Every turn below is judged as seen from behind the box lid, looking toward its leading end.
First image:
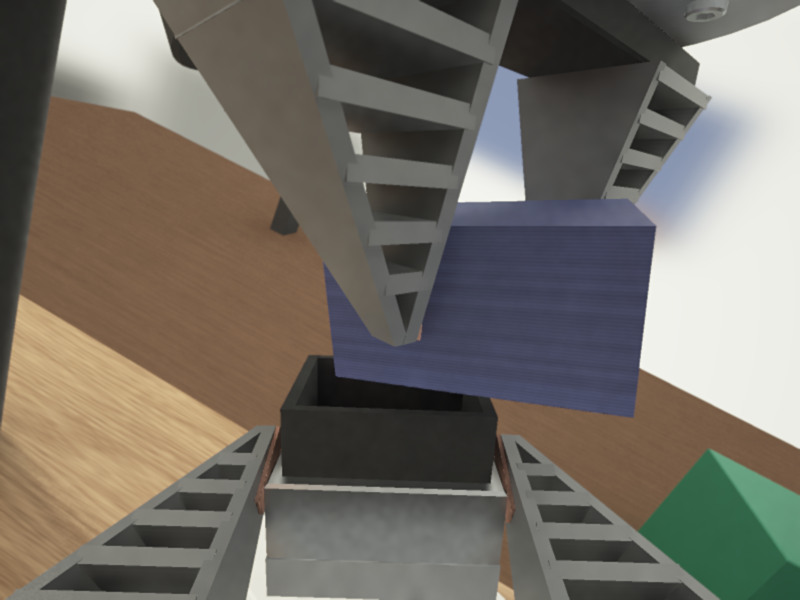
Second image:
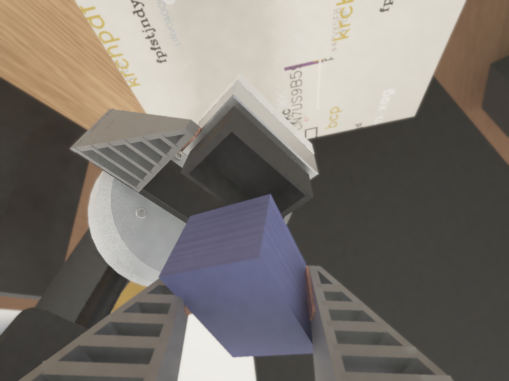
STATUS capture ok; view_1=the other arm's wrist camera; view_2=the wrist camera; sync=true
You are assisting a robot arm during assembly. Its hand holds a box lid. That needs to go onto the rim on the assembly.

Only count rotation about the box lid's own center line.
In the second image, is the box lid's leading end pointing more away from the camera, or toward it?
Away

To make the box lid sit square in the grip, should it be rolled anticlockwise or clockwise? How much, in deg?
27° clockwise
